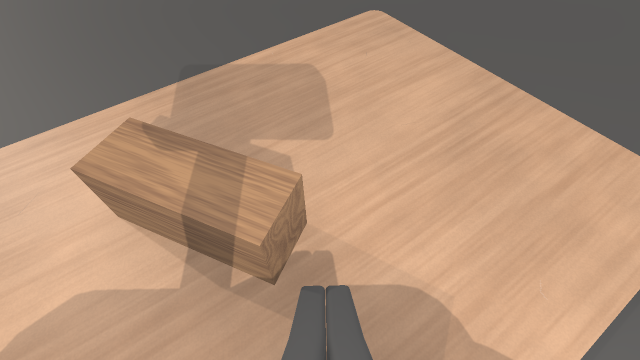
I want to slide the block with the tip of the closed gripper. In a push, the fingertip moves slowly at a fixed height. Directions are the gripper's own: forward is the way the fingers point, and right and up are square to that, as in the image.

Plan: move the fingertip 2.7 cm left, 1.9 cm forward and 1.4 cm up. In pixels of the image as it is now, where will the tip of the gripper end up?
(250, 248)

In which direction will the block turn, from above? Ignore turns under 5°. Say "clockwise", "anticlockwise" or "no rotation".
no rotation
